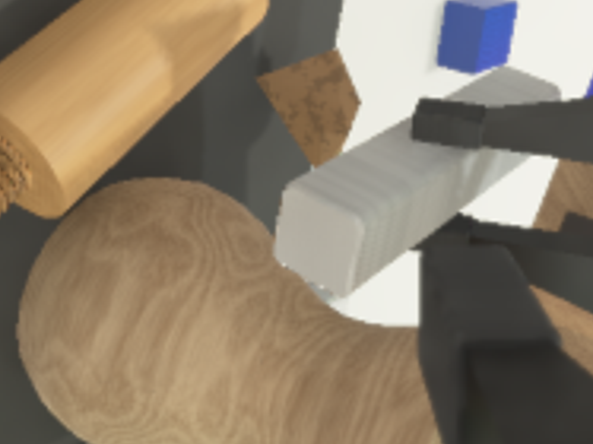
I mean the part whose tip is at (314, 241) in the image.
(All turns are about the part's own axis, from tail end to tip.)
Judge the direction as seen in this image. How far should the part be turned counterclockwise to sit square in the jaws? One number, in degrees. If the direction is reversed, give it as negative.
6.8
